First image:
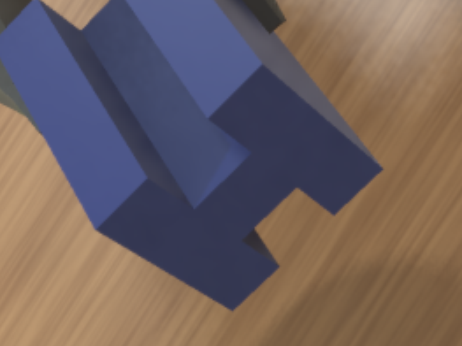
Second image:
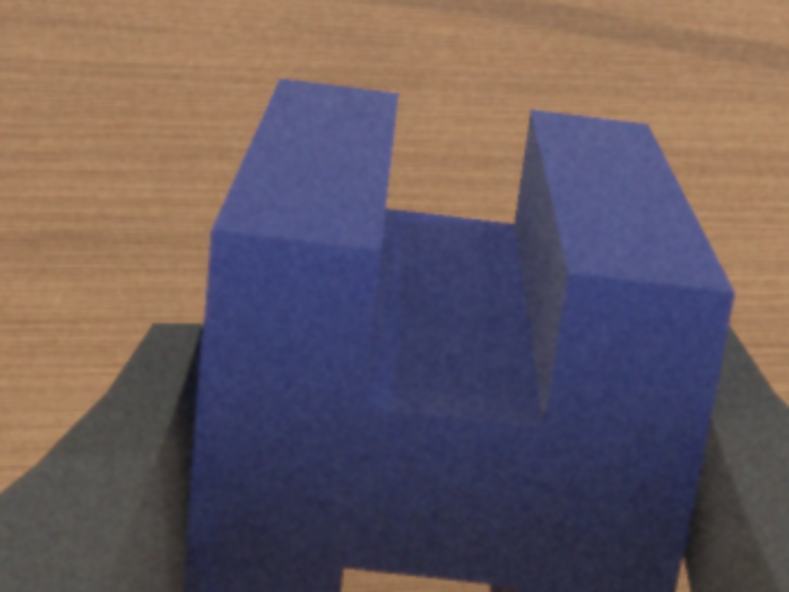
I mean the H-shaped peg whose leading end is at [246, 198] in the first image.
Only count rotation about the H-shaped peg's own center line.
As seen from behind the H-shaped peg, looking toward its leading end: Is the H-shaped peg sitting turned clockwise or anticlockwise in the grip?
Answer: Clockwise
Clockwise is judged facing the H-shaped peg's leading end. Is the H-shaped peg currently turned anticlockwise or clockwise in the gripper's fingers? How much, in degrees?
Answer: Anticlockwise, 7.1°
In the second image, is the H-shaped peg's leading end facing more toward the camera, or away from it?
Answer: Away
